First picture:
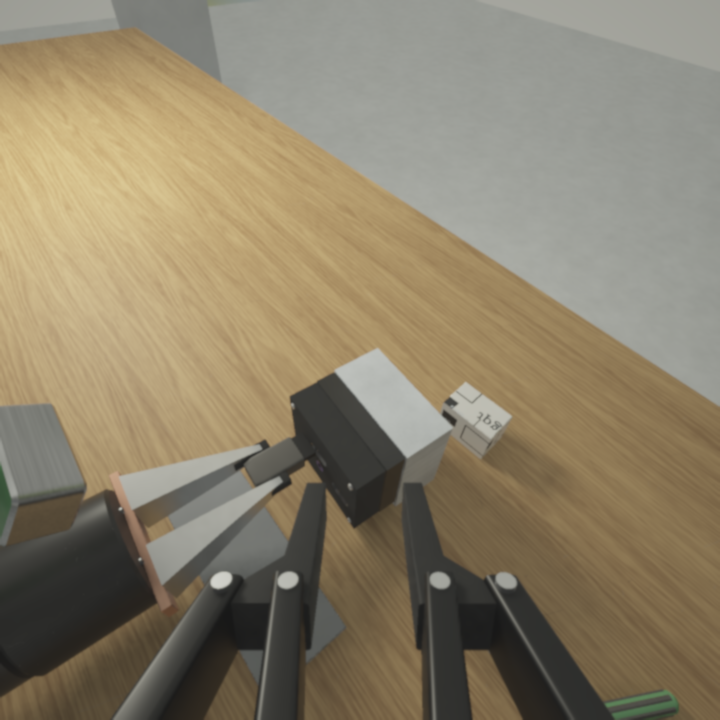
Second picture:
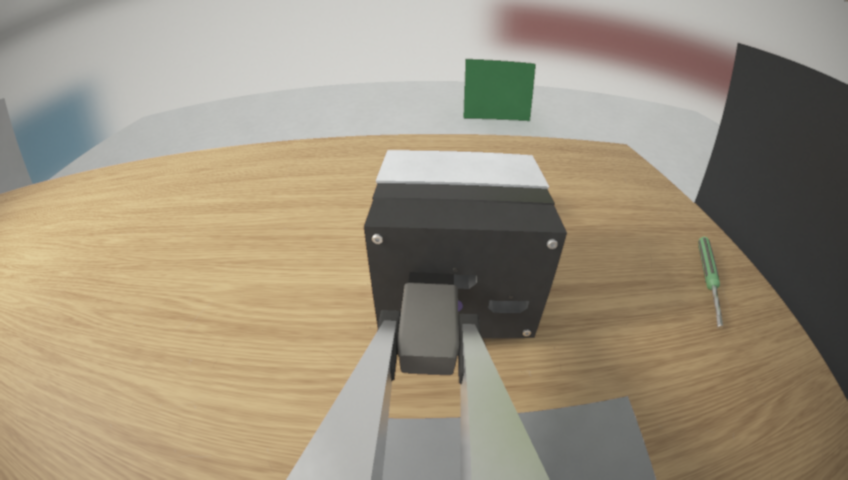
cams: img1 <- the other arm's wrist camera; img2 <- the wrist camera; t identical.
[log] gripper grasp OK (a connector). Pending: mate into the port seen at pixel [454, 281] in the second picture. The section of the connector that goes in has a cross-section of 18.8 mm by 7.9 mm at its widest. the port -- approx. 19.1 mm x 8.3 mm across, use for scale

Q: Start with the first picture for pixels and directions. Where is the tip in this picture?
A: (309, 444)
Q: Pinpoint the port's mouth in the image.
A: (319, 455)
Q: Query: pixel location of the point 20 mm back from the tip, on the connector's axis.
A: (284, 458)
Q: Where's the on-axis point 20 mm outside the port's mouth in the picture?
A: (293, 470)
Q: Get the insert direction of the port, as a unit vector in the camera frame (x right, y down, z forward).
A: [0.81, -0.42, 0.41]
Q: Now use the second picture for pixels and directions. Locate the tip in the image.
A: (431, 279)
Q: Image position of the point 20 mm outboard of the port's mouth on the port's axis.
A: (455, 315)
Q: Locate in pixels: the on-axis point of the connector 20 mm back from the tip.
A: (429, 313)
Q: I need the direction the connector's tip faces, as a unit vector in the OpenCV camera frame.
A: [0.05, -0.57, 0.82]
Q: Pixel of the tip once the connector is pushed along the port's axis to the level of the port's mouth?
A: (431, 276)
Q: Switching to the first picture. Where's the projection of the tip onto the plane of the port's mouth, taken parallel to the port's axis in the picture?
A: (311, 443)
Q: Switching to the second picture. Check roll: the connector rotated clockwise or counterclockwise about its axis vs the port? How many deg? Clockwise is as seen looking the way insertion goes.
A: 1° clockwise
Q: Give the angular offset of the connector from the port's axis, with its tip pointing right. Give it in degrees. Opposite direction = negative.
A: -1
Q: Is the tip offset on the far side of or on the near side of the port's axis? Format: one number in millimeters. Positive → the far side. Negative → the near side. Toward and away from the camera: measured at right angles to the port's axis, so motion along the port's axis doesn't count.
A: -2.6
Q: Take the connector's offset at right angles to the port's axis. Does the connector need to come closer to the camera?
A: No.
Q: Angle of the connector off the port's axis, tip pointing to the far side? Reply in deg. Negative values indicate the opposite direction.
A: +1
